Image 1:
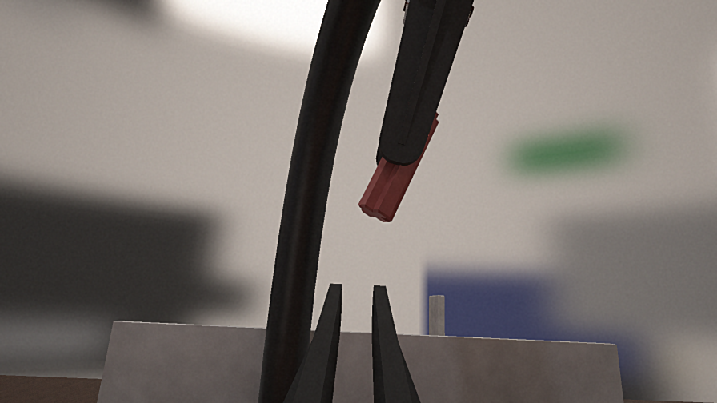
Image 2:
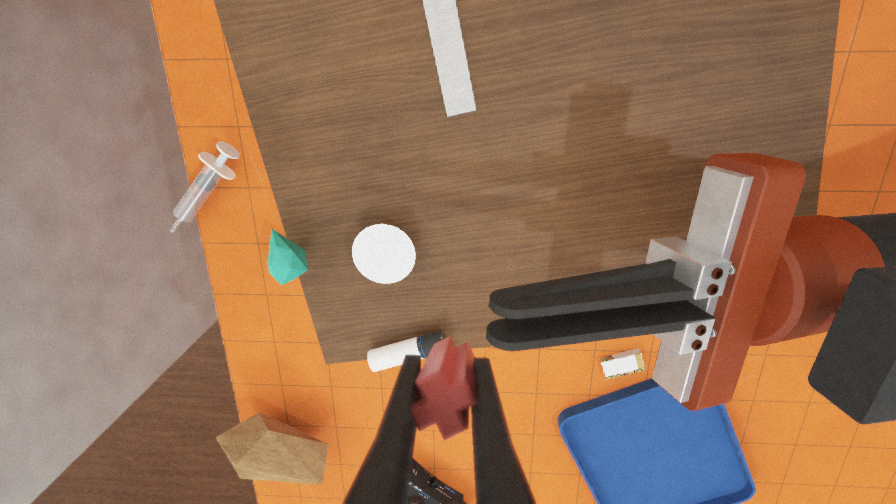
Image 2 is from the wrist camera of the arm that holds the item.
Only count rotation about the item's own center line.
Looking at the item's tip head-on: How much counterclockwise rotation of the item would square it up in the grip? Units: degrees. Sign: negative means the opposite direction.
29
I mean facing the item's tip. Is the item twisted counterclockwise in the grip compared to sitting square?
No
